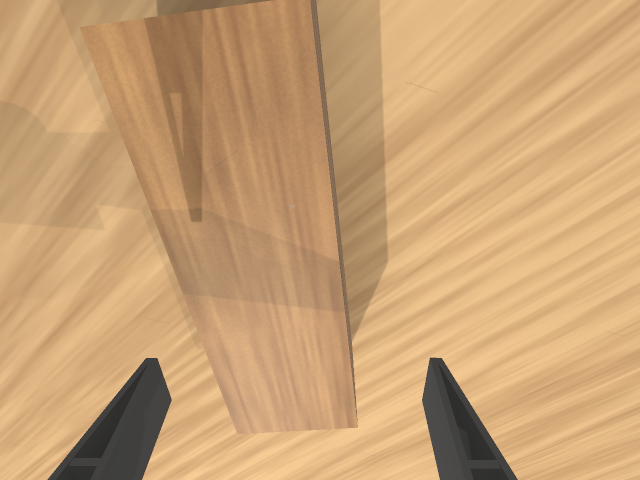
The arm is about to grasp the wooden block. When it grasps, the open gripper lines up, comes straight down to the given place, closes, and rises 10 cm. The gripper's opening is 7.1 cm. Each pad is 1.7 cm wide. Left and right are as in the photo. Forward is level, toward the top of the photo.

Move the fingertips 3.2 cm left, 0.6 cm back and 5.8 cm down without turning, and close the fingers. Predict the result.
A finger hits the wooden block on the way in.
